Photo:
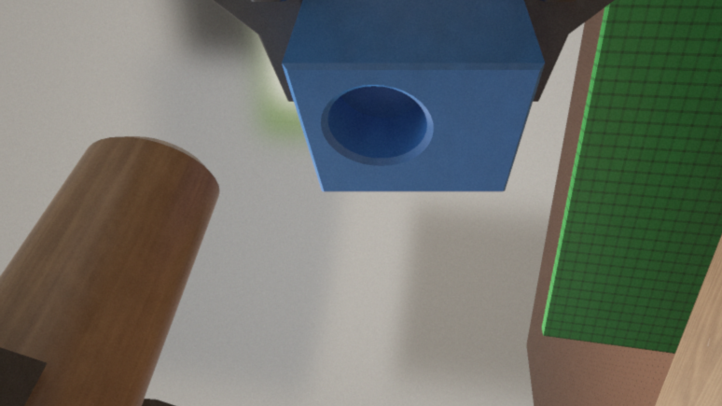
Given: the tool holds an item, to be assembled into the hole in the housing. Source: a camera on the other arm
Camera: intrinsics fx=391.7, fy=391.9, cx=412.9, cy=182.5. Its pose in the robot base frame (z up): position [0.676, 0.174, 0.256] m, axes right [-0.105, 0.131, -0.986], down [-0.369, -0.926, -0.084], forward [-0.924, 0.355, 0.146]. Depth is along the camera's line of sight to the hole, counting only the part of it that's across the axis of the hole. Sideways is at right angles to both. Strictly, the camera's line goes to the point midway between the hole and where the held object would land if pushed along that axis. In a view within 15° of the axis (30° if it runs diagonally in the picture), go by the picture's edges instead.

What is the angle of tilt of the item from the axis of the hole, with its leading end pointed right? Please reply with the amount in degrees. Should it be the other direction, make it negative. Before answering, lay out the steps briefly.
Leading end at (161, 167)
20 mm back along its center line: (94, 299)
If it were straight, that would be at (94, 299)
The difference has a component of 0.2 px right
At about 10.15 px/mm, that's 0.2 / 10.15 = 0.0 mm
Its back end leans asin(0.0 / 20) = 0° that way
=> 0
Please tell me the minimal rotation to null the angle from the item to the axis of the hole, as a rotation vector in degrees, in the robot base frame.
[0, 0, 0]
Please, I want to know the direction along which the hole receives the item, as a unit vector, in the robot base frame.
[-0.27, 0.95, 0.16]
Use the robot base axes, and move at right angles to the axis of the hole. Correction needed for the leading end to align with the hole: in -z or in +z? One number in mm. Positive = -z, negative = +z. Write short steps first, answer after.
Move right ≈ 30.4 mm, along [-0.50, 0.00, -0.87]
Move away from the camera ≈ -7.6 mm, along [-0.83, -0.31, 0.47]
z: 30.4 × -0.87 + -7.6 × 0.47 = -30.0 mm
=> 30.0
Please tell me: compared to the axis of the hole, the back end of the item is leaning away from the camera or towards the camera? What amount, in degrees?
0°
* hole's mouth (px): (377, 130)
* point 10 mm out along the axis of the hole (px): (374, 172)
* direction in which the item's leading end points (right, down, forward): [0.00, -0.79, 0.61]
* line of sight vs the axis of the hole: 45°
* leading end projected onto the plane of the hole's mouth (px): (193, 105)
